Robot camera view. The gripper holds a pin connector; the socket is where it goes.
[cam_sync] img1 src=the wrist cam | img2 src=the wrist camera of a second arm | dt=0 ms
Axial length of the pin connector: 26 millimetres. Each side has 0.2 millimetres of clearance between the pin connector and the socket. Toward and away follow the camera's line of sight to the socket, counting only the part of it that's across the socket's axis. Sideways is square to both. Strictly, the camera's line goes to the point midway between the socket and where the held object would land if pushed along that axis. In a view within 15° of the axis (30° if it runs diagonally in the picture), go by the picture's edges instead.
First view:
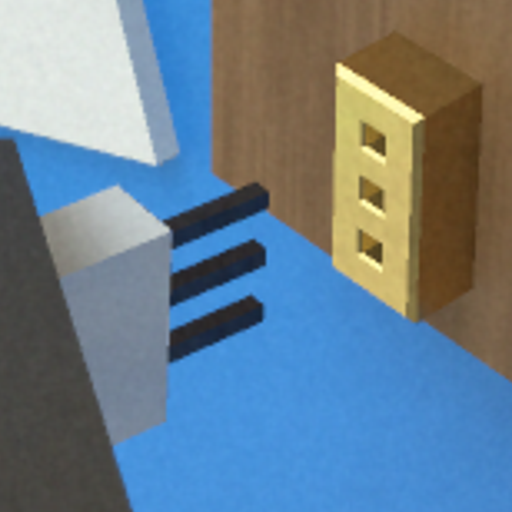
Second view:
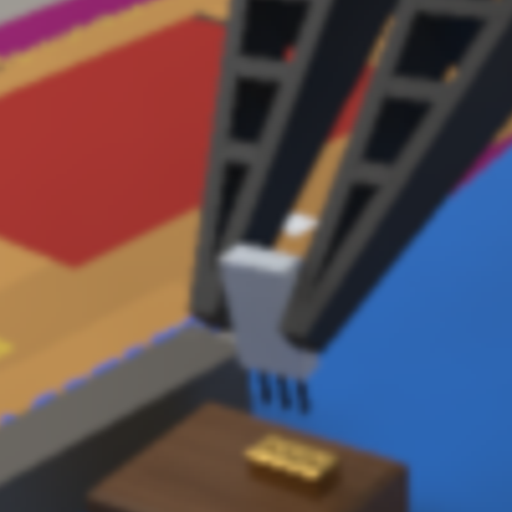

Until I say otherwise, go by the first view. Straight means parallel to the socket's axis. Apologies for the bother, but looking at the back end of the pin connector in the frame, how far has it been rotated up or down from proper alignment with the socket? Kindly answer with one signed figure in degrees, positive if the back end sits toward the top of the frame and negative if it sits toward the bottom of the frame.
+5.4°
